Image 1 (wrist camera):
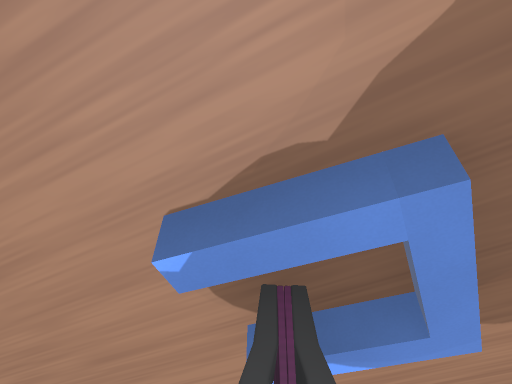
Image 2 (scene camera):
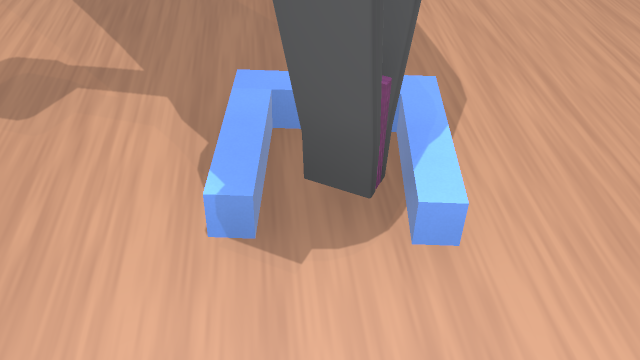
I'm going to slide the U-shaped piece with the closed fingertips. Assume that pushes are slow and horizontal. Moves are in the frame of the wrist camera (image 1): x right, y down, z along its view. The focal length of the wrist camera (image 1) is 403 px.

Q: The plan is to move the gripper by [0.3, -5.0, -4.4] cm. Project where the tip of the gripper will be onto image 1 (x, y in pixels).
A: [309, 124]

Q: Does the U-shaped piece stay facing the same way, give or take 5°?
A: No
